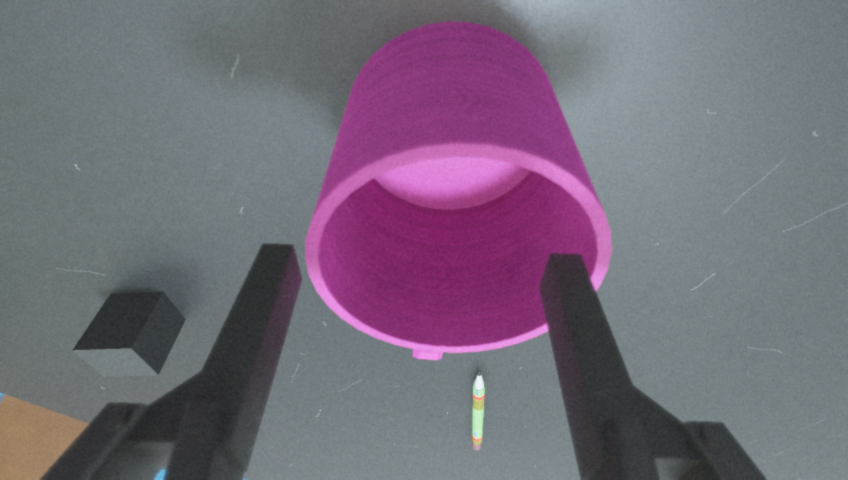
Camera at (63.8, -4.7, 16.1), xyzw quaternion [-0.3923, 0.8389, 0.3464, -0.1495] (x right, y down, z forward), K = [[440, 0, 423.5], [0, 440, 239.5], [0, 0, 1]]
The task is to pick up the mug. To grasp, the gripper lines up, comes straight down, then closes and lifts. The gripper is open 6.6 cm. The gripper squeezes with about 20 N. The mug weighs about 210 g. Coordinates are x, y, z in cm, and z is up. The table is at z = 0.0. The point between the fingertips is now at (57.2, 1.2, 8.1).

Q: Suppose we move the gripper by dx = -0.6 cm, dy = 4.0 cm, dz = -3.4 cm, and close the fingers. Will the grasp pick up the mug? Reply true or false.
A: true

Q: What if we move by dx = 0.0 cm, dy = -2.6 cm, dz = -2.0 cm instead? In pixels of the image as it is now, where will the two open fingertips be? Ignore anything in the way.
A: (374, 169) and (614, 177)

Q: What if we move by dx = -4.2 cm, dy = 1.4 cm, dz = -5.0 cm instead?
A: (384, 241) and (544, 246)

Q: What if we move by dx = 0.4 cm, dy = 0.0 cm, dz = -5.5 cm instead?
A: (324, 141) and (511, 148)

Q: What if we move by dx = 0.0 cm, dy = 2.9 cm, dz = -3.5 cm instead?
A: (269, 225) and (454, 232)
